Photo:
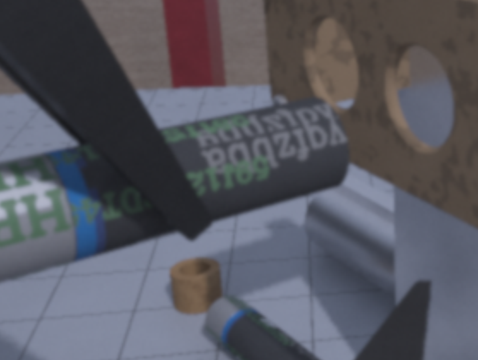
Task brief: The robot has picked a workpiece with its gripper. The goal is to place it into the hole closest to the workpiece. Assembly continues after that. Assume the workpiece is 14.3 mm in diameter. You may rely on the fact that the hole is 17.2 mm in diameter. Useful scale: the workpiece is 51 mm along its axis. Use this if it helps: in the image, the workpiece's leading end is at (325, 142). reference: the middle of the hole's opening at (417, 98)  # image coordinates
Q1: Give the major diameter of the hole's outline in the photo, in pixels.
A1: 105
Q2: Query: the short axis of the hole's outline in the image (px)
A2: 61
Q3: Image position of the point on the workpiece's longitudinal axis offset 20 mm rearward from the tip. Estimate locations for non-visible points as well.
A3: (200, 172)
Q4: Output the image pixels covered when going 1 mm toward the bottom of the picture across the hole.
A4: 6.1
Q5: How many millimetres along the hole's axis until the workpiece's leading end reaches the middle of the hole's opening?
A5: 17.1 mm
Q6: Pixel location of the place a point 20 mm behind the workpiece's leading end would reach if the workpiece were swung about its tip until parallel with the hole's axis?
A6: (200, 172)
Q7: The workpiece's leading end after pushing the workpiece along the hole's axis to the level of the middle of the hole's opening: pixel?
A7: (414, 120)
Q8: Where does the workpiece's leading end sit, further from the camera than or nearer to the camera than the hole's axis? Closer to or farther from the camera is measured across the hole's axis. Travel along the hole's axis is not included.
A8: Further
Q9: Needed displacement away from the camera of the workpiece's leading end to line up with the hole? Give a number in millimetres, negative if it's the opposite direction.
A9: -2.3
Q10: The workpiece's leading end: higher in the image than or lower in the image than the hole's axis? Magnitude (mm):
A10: 3.4 mm lower
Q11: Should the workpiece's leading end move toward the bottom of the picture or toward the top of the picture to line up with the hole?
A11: Up
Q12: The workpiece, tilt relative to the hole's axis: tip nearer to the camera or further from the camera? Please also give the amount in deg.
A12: 0 deg
